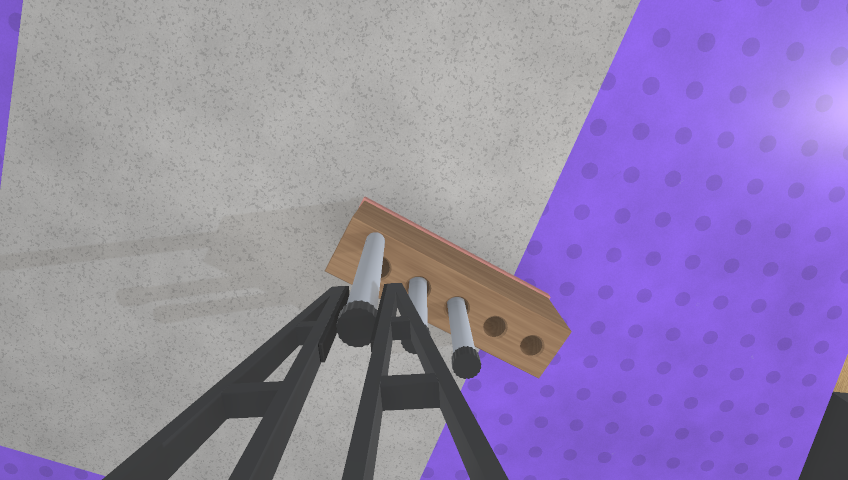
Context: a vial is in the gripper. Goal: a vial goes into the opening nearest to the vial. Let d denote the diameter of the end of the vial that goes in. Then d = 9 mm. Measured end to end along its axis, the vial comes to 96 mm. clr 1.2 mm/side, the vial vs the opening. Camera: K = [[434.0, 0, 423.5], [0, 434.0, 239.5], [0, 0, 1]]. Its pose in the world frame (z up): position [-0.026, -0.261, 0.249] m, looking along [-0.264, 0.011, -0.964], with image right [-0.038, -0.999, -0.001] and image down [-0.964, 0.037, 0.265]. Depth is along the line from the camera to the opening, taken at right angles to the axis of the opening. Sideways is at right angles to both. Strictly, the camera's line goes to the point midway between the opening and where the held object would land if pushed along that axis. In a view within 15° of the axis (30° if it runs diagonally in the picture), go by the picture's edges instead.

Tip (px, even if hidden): (375, 240)
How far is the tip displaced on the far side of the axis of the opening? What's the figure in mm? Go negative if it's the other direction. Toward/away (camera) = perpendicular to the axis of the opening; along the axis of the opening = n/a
-13.0
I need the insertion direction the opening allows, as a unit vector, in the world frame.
[0.00, 0.00, -1.00]
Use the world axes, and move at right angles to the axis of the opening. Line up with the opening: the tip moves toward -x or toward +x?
-x
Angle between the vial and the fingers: 4 degrees
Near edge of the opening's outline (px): (381, 257)
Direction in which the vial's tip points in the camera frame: [-0.06, -0.23, 0.97]
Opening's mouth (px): (377, 267)
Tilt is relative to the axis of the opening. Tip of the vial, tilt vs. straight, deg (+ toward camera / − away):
-3°
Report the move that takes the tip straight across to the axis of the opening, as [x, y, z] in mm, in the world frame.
[-14.1, -0.1, 0.0]
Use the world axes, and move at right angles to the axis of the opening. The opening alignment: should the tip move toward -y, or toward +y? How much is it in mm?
0.1 mm -y
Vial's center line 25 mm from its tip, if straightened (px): (369, 256)
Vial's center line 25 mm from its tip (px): (372, 255)
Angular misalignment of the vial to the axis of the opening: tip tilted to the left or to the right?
Left
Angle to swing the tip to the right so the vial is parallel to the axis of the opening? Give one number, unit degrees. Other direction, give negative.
3
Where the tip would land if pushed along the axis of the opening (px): (375, 240)
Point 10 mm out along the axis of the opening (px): (375, 275)
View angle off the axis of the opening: 20 degrees
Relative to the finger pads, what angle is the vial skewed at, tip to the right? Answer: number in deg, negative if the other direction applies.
-4
